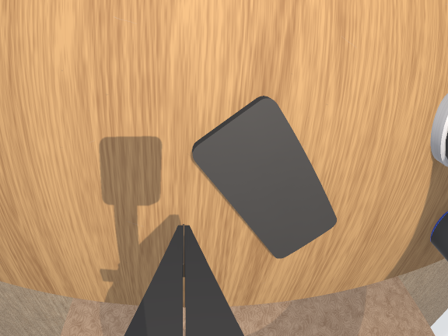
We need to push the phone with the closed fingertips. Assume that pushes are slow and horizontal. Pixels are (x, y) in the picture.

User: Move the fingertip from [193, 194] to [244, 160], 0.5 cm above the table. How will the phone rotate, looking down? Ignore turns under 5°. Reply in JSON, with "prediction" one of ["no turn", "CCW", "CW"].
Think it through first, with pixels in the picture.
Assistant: In the picture, it goes mostly right.
The center of mass is at [276, 191].
The push's line passes above the center of mass.
Pushing right, above the center of mass, turns it clockwise.
Answer: {"prediction": "CW"}
